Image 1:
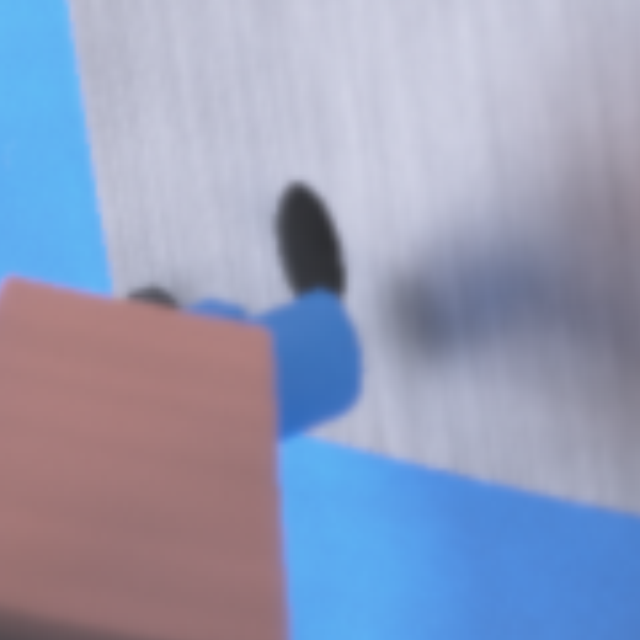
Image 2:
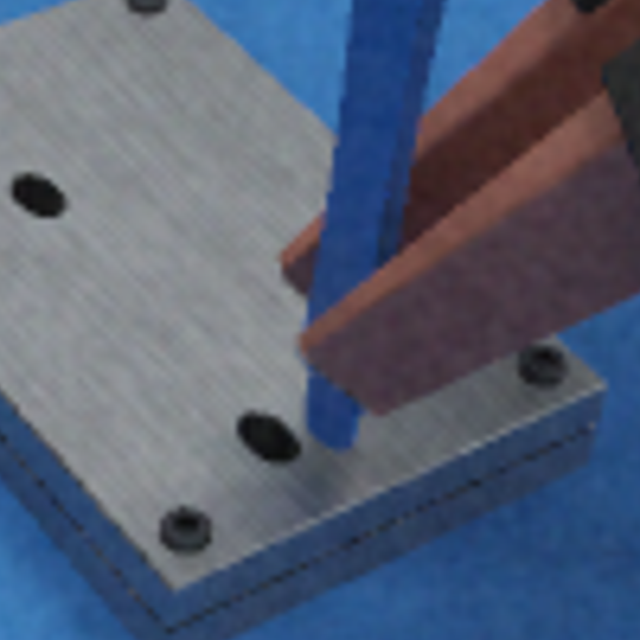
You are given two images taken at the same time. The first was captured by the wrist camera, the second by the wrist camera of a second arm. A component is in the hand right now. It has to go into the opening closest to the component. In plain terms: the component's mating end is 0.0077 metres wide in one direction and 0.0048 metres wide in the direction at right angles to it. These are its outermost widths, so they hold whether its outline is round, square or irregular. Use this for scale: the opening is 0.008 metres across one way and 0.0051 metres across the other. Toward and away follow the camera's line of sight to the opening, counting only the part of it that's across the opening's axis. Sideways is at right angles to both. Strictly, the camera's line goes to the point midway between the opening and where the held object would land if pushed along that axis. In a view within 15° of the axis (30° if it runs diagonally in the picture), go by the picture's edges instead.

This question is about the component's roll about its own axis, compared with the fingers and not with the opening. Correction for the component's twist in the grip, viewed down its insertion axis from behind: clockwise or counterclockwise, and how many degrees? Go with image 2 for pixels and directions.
Clockwise 25°
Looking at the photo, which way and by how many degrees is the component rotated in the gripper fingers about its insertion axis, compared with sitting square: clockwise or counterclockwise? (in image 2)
counterclockwise, 25°
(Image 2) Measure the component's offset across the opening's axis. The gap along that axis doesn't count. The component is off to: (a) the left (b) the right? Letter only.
b
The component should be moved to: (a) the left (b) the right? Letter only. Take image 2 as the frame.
a
